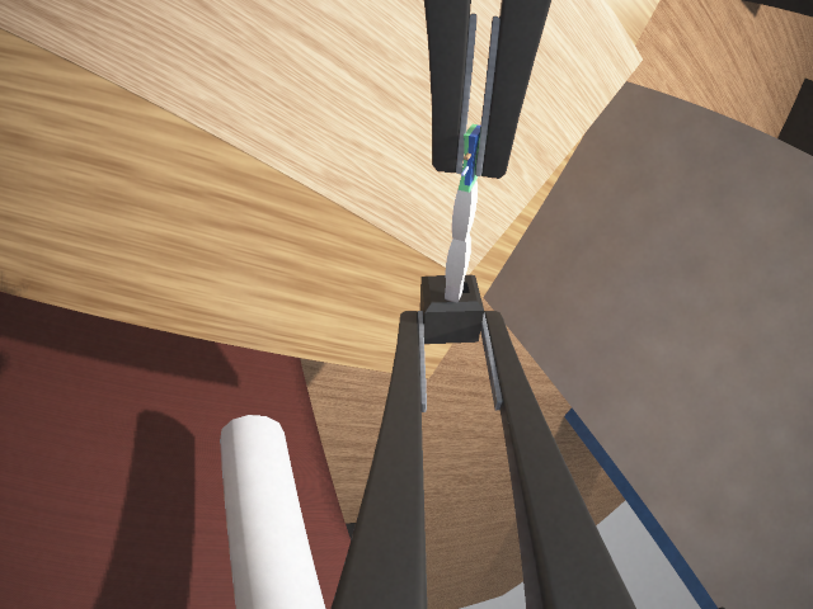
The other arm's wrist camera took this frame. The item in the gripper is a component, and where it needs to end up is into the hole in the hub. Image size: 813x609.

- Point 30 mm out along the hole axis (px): x=469, y=214
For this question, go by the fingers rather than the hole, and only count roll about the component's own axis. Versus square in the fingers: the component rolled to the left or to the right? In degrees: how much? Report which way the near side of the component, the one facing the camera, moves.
Can't tell exactly from this view: somewhere between 30° left and 3° right. I'd look again from closer, or from another side.
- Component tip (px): x=452, y=298
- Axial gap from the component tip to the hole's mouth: 0.2 mm
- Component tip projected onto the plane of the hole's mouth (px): x=452, y=299
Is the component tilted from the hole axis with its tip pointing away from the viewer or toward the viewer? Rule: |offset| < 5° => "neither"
neither
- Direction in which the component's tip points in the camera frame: [-0.03, 0.72, 0.69]
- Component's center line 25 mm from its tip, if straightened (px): x=459, y=237
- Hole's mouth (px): x=461, y=287
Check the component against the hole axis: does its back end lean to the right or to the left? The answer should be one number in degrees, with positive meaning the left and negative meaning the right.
-1
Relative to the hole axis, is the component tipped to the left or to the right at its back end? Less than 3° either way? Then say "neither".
neither
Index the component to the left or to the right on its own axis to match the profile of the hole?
Right
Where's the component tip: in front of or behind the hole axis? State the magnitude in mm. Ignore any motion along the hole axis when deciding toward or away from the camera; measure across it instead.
6.3 mm in front
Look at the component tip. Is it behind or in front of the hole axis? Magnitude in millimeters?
6.3 mm in front
